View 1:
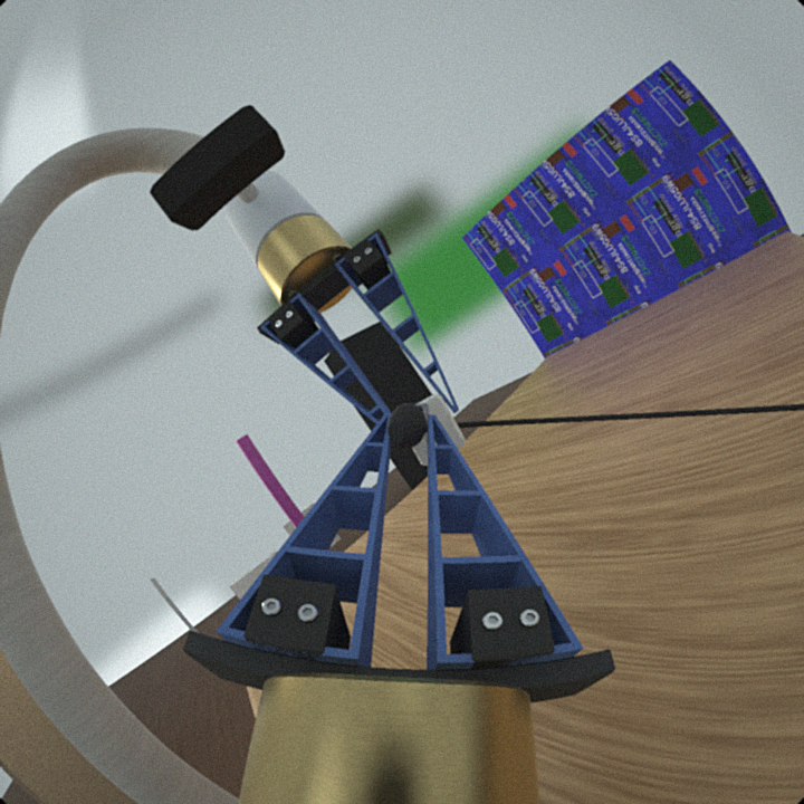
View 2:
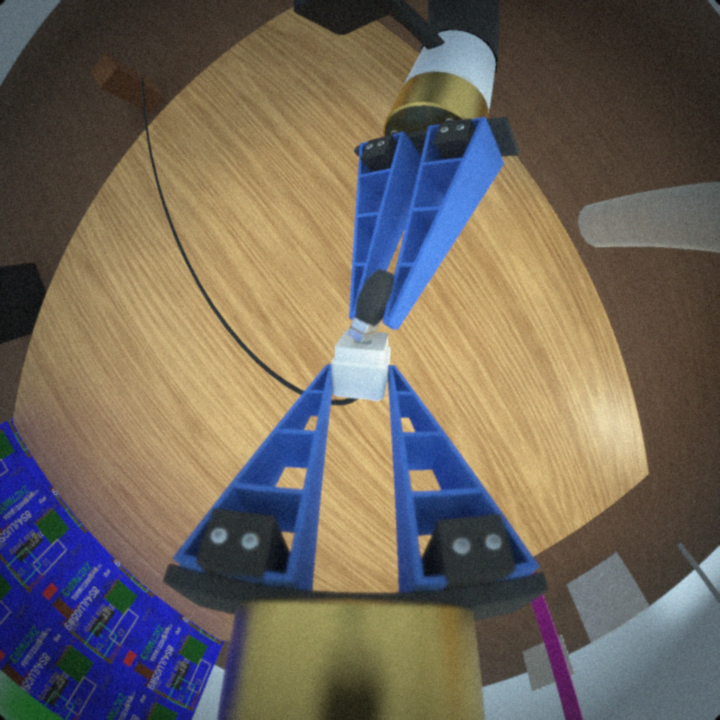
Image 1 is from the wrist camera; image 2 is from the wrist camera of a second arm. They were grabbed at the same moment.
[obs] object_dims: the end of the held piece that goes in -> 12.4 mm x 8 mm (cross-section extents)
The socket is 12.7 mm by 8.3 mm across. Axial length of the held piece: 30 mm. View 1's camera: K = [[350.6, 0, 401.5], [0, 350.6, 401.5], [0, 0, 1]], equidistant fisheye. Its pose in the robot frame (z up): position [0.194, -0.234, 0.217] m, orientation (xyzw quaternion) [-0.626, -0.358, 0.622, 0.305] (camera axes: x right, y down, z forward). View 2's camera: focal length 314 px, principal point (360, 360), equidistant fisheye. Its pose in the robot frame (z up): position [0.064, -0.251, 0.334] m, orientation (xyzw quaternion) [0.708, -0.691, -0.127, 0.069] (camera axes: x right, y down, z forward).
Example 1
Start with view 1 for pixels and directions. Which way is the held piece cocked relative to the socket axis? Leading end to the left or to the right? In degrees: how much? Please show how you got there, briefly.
Leading end at (422, 416)
30 mm back along its center line: (396, 432)
If it were straight, that would be at (416, 419)
The difference has a component of 20.4 px to the left
At about 2.68 px/mm, that's 20.4 / 2.68 = 7.6 mm
Its rear end leans asin(7.6 / 30) = 15° that way, so its leading end points to the right
Answer: Right, 15°

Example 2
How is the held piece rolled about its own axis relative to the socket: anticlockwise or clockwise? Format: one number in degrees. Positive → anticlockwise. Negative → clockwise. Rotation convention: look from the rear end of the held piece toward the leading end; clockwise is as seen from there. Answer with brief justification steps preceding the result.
Across its leading end, its midline runs from (420, 404) to (423, 429)
Matched to the socket, that would run from (415, 405) to (428, 428)
So it's rolled about 23° clockwise
Answer: -23

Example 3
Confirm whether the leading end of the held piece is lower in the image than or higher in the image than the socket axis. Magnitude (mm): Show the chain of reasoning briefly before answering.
Leading end at (422, 416), socket at (430, 431)
Gap along the axis ≈ 3.8 mm
Pushed straight in, it lands at (422, 416)
Its miss has a component of 14.5 px toward the top of the picture
Scale that way ≈ 2.16 px/mm
Offset = 14.5 / 2.16 = 6.7 mm
Answer: Higher, 6.7 mm

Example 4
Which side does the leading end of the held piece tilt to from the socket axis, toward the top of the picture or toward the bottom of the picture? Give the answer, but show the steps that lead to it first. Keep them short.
Leading end at (422, 416)
30 mm back along its center line: (396, 432)
If it were straight, that would be at (416, 419)
The difference has a component of 13.9 px toward the bottom of the picture
At about 2.7 px/mm, that's 13.9 / 2.7 = 5.1 mm
Its rear end leans asin(5.1 / 30) = 10° that way, so its leading end points toward the top of the picture
Answer: Up

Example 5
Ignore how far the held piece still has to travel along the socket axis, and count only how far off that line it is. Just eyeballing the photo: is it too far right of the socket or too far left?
It's too far left.

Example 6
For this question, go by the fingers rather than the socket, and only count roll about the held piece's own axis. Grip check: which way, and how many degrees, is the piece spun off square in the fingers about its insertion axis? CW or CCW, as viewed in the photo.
CCW 11°

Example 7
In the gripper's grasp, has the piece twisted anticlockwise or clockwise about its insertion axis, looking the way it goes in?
Anticlockwise
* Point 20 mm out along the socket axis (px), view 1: (428, 434)
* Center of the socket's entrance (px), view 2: (363, 339)
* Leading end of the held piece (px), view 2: (360, 336)
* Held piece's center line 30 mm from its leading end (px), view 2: (385, 272)
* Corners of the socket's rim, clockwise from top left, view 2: (357, 334), (373, 335), (370, 344), (352, 343)
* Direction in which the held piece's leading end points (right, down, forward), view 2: [-0.34, 0.85, 0.39]
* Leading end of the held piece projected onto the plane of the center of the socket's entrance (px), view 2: (360, 344)
